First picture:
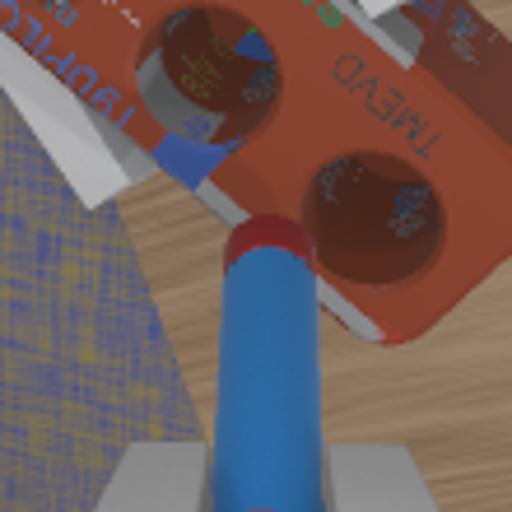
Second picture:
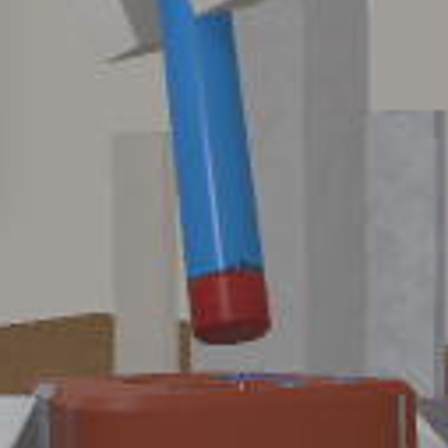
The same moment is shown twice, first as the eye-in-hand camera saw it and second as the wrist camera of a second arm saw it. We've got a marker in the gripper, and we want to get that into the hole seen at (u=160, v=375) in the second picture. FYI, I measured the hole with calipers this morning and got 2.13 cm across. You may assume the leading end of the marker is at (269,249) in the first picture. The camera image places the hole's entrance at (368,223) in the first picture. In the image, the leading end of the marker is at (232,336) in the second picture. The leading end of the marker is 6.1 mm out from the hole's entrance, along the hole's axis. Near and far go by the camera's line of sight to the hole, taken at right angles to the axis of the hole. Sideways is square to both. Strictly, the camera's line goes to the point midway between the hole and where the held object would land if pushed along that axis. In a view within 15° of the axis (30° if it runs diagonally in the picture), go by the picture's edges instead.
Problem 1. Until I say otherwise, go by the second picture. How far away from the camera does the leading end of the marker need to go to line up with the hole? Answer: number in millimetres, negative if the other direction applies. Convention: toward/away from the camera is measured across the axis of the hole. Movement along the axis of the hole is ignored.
6.2
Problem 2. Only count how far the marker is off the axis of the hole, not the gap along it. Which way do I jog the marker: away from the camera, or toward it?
away
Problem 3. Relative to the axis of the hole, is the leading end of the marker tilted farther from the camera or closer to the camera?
closer
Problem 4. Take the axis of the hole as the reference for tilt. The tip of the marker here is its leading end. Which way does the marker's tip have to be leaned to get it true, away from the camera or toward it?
Away
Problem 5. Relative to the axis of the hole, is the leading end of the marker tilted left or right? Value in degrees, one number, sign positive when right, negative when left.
3.6
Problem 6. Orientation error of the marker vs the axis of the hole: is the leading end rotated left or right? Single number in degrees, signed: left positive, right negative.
-3.6
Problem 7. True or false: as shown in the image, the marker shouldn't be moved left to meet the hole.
False
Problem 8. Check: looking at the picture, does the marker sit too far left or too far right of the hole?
Too far right
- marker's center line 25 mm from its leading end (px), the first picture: (268,353)
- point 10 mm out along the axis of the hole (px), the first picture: (358,251)
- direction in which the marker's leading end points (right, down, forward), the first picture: [-0.01, -0.57, 0.82]
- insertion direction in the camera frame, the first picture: [0.19, -0.43, 0.88]
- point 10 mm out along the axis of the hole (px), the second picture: (158,316)
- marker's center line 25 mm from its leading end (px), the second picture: (216,195)
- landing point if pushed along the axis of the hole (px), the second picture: (234,373)
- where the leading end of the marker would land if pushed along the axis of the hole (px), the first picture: (278,232)
